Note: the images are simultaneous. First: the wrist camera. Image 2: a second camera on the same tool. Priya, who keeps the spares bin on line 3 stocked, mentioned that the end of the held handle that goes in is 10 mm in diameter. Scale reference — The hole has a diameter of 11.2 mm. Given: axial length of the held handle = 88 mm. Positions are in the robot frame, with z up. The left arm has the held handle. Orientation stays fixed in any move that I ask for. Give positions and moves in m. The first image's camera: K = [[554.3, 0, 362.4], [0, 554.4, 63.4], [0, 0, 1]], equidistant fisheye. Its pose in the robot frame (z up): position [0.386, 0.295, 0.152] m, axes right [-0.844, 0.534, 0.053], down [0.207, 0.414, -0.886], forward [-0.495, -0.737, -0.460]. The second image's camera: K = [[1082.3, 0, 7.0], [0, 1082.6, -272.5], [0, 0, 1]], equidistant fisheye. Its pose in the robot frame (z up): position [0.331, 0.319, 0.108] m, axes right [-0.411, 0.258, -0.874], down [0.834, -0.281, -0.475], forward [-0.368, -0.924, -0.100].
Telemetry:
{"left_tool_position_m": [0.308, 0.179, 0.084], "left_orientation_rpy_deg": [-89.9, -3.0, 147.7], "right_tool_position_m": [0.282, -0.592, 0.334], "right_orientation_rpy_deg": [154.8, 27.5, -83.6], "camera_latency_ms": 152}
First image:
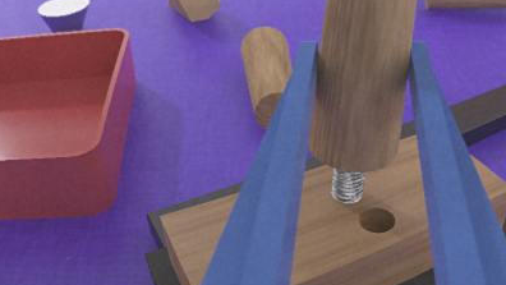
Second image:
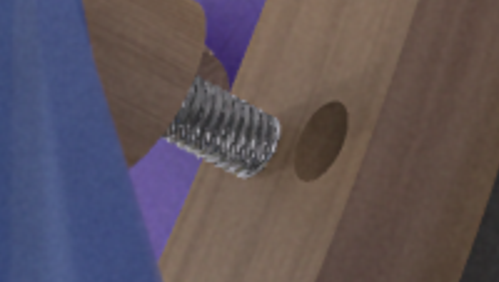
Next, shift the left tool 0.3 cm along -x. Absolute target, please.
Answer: [0.305, 0.179, 0.084]
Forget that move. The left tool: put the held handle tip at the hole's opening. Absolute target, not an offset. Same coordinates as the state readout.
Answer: [0.306, 0.193, 0.084]
